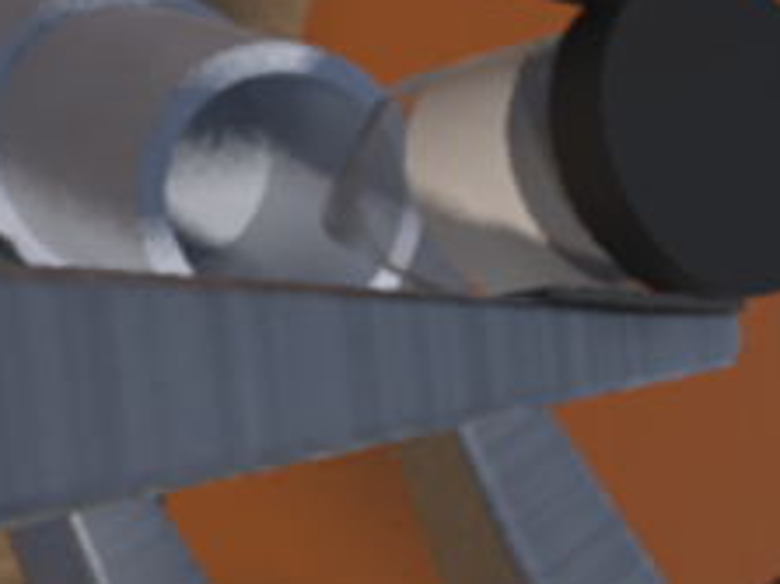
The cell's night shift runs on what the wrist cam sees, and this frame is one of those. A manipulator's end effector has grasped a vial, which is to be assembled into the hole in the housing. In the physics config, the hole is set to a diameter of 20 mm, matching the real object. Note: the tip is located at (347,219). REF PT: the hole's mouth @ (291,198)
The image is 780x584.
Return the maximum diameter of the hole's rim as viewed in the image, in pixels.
249 px
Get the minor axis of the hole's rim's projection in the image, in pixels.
236 px
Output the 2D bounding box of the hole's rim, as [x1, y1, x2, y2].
[167, 71, 403, 319]
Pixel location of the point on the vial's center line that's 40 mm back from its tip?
(685,144)
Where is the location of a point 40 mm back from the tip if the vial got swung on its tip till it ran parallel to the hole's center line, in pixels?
(696,337)
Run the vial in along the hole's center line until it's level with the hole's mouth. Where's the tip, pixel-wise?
(296,202)
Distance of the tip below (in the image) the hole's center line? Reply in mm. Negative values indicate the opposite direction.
0.2
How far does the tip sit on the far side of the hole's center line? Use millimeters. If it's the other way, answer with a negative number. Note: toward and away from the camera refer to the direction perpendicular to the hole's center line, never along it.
0.5
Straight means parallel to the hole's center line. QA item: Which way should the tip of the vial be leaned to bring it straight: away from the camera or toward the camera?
The tip should be leaned 6° toward the camera.
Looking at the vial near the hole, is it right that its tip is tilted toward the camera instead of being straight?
No
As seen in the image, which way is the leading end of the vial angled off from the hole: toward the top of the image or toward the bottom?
bottom
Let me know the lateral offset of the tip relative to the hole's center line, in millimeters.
0.5 mm
